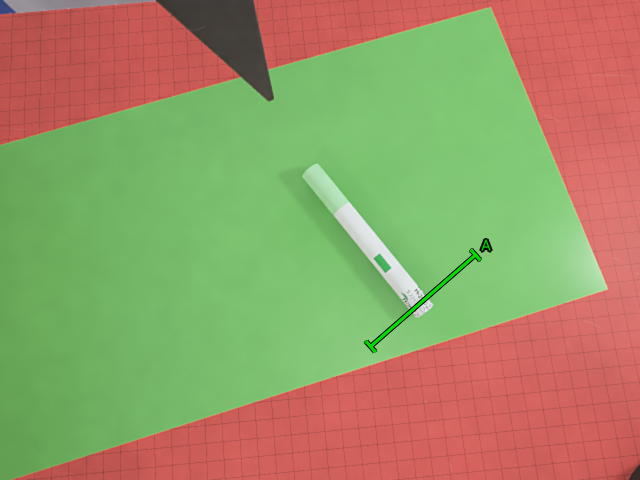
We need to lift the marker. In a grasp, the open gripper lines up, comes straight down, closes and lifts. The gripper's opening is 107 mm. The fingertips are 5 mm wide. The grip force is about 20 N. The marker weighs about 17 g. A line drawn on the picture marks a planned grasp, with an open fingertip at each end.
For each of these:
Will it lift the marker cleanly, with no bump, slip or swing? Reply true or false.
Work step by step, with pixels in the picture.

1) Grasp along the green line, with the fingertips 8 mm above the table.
Open fingertips: (370, 346) and (475, 255)
Way in: clear.
The fingers overlap it by 8 mm from their tips.
Width at the pads: 15 mm
Once gripped, the pads press on it about 5° from head-on.
Weight: about 17 g
Center of mass: (365, 238), 64 mm horizontally from the middle of where it's gripped
The pads can hold that.
Answer: true
